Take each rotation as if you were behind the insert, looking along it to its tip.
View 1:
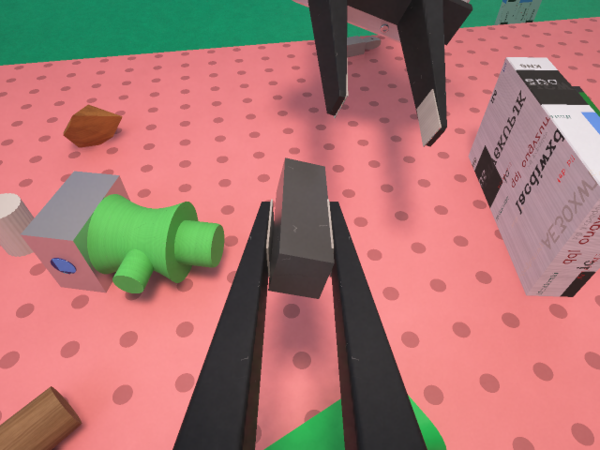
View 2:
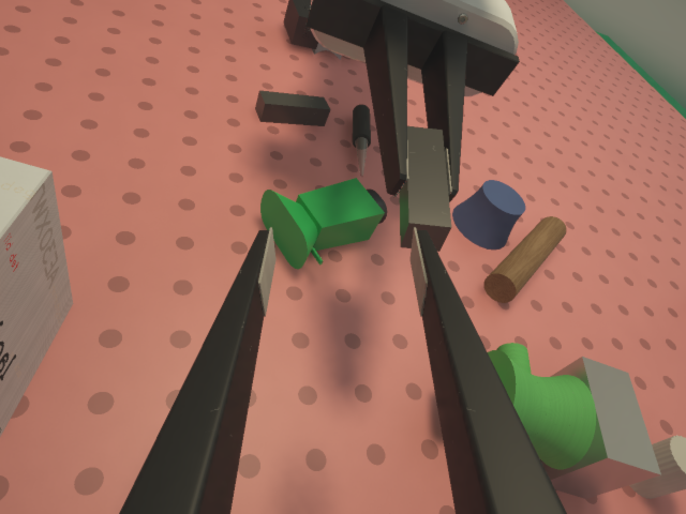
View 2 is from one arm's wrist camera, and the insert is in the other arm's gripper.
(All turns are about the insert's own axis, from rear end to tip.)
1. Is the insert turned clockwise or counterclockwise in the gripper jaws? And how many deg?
Clockwise, 14.1°
